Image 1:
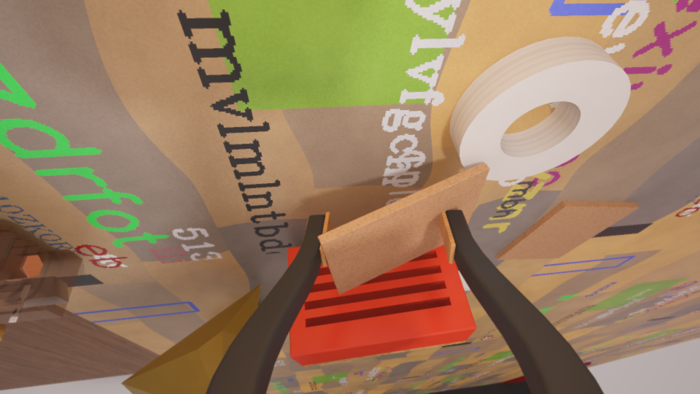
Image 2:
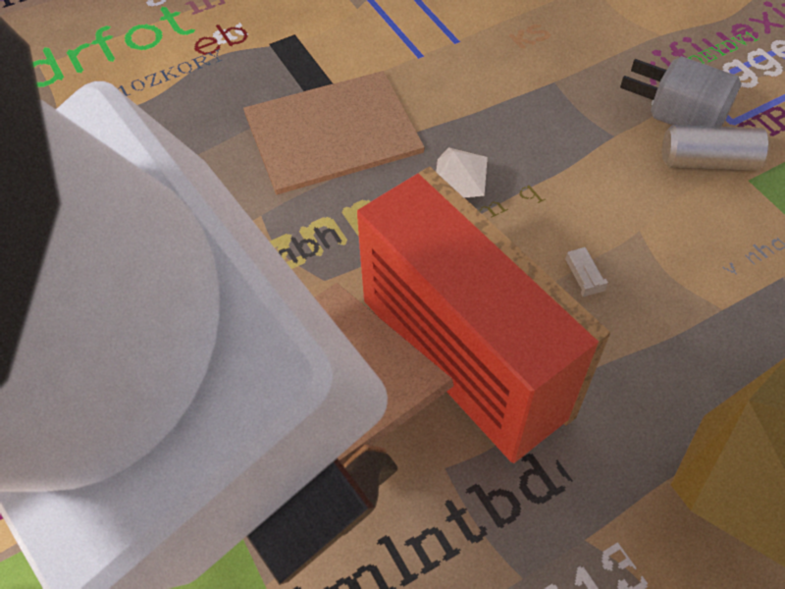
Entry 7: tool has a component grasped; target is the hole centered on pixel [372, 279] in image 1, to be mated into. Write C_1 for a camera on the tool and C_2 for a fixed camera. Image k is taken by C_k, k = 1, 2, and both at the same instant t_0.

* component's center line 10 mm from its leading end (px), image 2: [367, 346]
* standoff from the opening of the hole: 6.6 mm
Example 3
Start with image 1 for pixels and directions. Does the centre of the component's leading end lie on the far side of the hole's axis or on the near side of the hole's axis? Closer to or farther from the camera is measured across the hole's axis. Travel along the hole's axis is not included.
far side
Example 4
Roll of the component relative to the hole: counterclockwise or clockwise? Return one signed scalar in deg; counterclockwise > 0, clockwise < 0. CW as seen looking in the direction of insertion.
+18
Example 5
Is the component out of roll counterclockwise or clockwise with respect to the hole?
counterclockwise
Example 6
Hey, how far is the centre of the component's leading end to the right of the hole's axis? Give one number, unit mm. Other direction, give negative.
+14.3
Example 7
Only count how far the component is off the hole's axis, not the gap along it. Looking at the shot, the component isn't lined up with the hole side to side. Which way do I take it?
Left
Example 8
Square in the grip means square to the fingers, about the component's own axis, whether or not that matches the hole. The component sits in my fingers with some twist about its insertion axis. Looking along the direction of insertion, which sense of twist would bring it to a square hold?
Clockwise
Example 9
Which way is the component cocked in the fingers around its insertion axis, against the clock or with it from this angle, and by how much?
Against the clock, 25°
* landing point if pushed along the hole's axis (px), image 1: [401, 266]
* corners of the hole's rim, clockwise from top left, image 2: [373, 274], [504, 414], [503, 419], [373, 281]
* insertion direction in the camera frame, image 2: [0.79, -0.52, 0.33]
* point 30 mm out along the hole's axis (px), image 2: [362, 394]
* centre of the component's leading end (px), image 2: [391, 330]
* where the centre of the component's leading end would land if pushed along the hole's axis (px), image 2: [406, 320]
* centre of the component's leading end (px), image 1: [401, 260]
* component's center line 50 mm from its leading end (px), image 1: [406, 204]
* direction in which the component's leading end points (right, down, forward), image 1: [0.09, 0.56, 0.83]
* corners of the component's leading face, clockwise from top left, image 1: [336, 288], [459, 229], [463, 234], [339, 294]
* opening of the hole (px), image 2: [435, 343]
